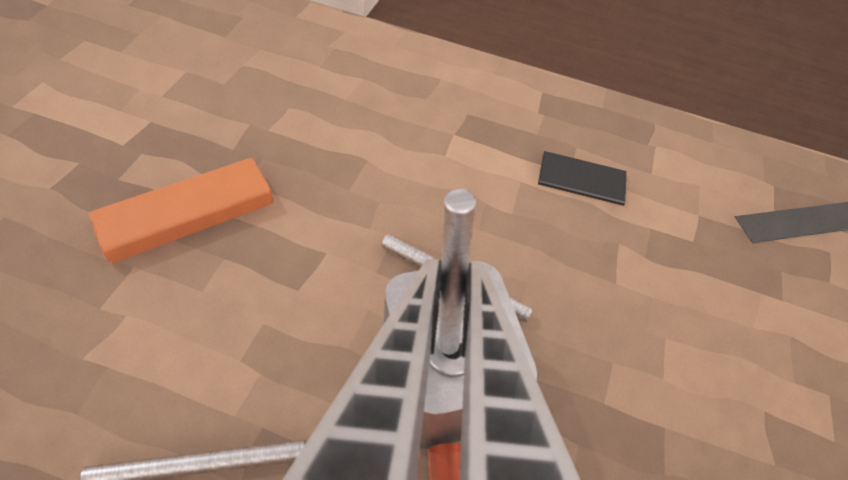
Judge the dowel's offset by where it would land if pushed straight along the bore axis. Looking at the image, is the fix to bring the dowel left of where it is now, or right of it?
The fix is to bring it right.
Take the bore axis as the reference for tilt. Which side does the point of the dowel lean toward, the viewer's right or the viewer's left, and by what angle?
The viewer's right, 5°
